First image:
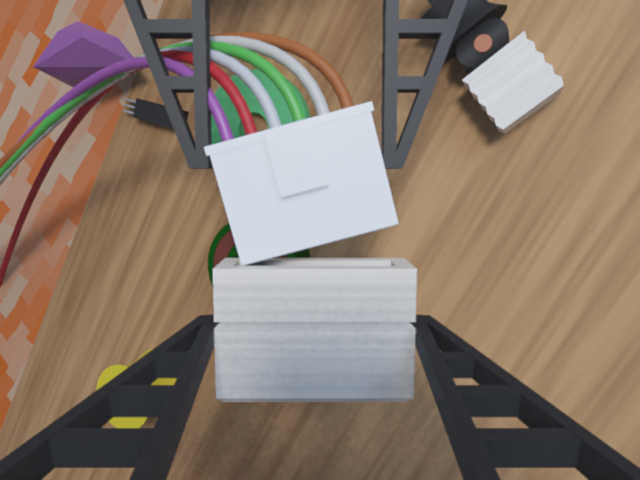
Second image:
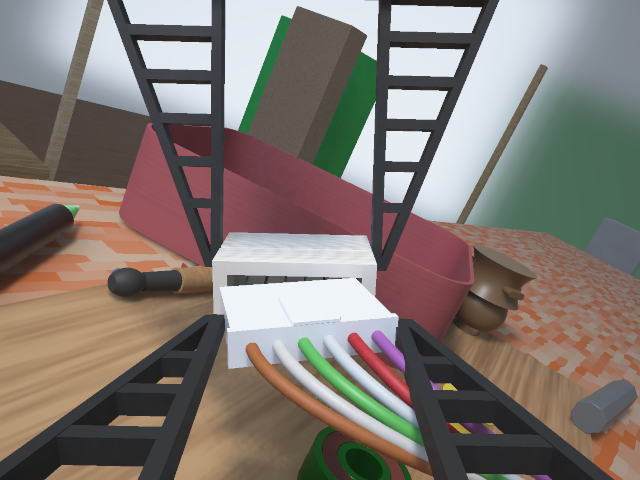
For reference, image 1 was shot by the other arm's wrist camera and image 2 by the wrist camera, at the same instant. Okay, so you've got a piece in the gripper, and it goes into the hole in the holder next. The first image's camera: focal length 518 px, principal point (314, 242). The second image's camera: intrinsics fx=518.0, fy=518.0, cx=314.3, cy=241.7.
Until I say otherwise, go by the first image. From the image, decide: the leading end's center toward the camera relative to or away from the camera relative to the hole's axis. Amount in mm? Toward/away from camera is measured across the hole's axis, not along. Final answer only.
toward, 0.4 mm

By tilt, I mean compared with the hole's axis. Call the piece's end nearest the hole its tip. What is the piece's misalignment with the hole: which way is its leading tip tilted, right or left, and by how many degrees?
Right, 14.9 degrees

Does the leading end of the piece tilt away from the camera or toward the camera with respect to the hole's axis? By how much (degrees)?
away, 0.8°
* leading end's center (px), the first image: (319, 242)
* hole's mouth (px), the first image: (314, 263)
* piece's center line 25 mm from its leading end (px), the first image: (293, 144)
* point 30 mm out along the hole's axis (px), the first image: (314, 141)
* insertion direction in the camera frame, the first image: [0.00, 0.99, 0.12]
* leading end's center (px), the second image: (289, 296)
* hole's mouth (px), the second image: (294, 290)
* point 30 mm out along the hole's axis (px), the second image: (289, 337)
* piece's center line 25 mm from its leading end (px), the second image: (311, 333)
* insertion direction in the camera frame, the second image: [0.00, -0.28, 0.96]
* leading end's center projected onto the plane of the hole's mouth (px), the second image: (290, 289)
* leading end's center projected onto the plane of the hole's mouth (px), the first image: (319, 263)
